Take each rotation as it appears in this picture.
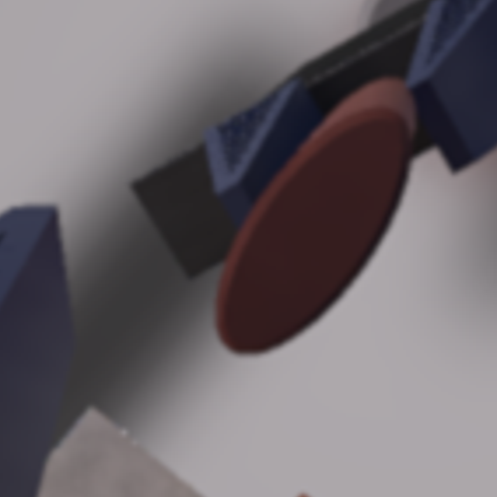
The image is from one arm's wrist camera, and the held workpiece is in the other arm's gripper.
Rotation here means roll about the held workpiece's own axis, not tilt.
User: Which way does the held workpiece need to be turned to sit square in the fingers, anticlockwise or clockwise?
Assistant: Clockwise
